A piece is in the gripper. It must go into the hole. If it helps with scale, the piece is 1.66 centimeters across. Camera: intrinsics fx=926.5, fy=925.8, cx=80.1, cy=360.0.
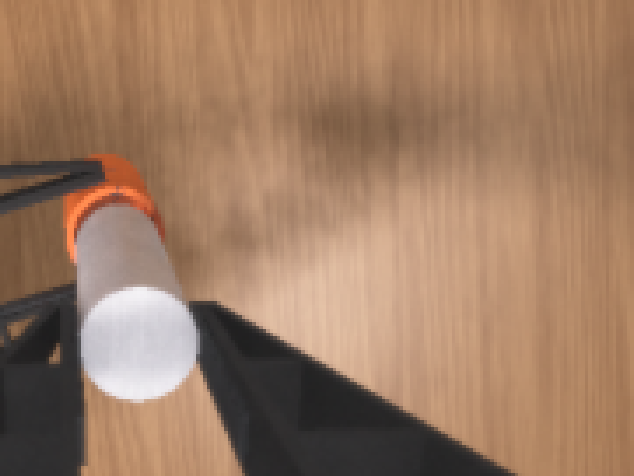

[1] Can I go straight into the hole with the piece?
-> Yes. It's lined up and straight, so guide it straight in.
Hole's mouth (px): (115, 235)
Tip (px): (117, 245)
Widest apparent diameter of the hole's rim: 84 px
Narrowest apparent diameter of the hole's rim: 81 px
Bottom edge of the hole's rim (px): (114, 276)
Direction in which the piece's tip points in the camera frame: [-0.01, -0.35, 0.94]
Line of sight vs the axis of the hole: 13°
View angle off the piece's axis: 14°
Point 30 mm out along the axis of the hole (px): (125, 274)
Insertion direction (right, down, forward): [-0.02, -0.35, 0.94]
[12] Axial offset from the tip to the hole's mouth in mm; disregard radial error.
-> Hard to tell when looking along the axis: roughly 0 to 12 mm. A side view would help.
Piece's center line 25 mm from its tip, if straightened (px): (126, 279)
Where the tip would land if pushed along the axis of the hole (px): (115, 236)
